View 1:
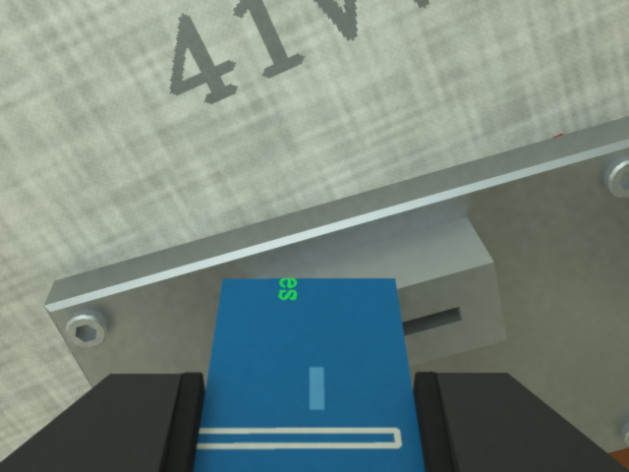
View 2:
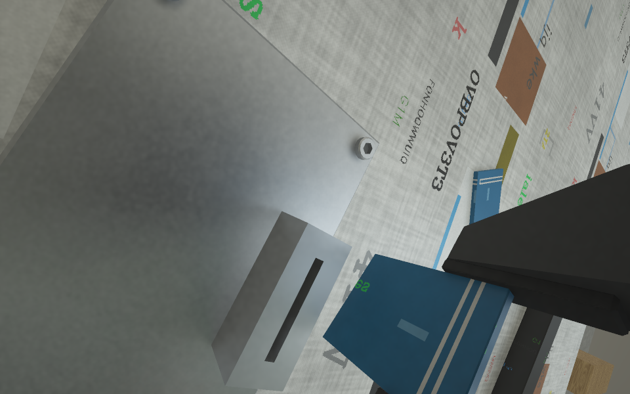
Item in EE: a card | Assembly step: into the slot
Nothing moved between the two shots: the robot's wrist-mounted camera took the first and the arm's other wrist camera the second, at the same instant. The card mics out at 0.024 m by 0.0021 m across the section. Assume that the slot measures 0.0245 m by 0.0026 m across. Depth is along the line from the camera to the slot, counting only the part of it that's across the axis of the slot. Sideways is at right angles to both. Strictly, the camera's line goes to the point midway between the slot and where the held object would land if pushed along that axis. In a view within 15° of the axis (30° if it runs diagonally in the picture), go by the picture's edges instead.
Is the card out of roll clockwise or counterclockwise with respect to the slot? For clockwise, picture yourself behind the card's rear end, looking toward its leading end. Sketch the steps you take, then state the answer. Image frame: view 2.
Across its leading end, its midline runs from (324, 338) to (376, 255)
Matched to the slot, that would run from (334, 343) to (369, 249)
So it's rolled about 15° clockwise
Final answer: clockwise
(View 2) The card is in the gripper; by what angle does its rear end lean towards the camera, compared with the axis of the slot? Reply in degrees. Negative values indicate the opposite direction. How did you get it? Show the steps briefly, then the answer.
If it were straight, the card would be seen about 48° from end-on
It's seen about 41° from end-on
Its rear end leans 48 - 41 = 7° closer to the camera, so its leading end points farther from the camera
Final answer: 7
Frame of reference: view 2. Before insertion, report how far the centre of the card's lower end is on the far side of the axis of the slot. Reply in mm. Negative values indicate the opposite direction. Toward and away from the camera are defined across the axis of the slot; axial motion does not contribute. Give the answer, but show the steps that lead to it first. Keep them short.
View 2: leading end at (352, 294), slot at (295, 309)
View 1: leading end at (309, 283), slot at (381, 335)
Let g be the gap along the axis, d the offset away from view 2's camera, and s the offset downward in view 2
s ≈ -11.0 mm
In view 2 it looks 7.9 mm out along the axis: 0.65 g + 0.75 d + 0.09 s = 7.9
In view 1 it looks -9.6 mm out along the axis: 0.63 g - 0.75 d + 0.2 s = -9.6
Solving: g = 1.2 mm, d = 10.8 mm
Final answer: 10.8
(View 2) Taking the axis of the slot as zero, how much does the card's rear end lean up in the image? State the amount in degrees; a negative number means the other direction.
5
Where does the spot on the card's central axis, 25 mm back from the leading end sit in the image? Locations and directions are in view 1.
(309, 429)
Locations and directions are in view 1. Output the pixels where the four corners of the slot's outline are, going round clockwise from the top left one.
(301, 350), (459, 306), (462, 320), (305, 363)
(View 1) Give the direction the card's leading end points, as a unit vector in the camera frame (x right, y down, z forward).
[-0.01, -0.60, 0.80]
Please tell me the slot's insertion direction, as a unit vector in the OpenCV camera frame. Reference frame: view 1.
[-0.09, -0.49, 0.87]
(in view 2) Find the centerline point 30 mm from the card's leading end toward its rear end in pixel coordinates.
(471, 355)
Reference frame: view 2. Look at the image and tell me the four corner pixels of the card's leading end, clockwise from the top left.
(374, 253), (379, 258), (327, 340), (322, 336)
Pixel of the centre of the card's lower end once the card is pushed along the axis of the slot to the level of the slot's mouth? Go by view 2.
(349, 292)
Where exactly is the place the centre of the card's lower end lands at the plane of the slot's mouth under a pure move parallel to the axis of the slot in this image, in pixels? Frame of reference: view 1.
(308, 278)
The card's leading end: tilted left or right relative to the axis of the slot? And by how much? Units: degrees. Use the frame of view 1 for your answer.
right, 6°
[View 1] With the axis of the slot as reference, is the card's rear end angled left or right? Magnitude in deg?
left, 6°
